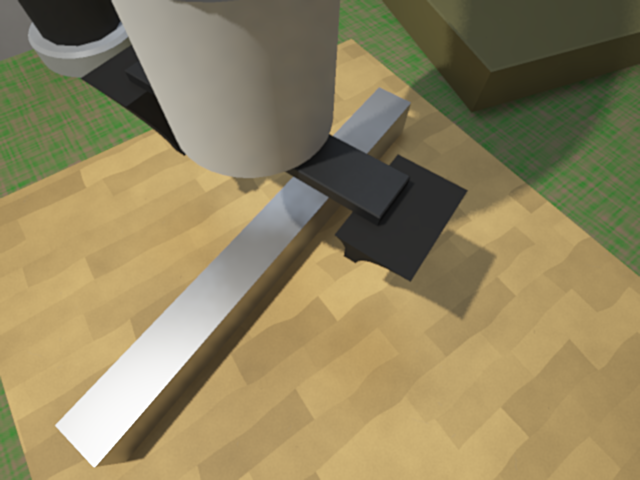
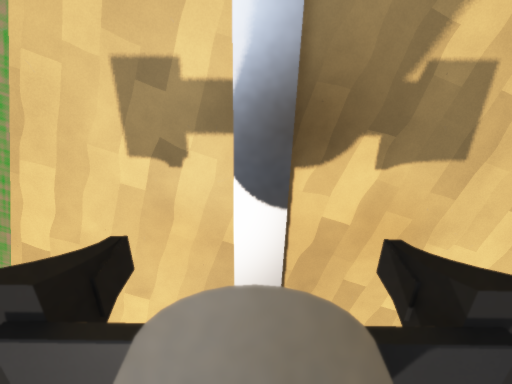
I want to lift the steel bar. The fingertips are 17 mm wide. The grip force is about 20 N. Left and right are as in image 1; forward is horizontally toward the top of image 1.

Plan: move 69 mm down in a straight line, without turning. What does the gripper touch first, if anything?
The table
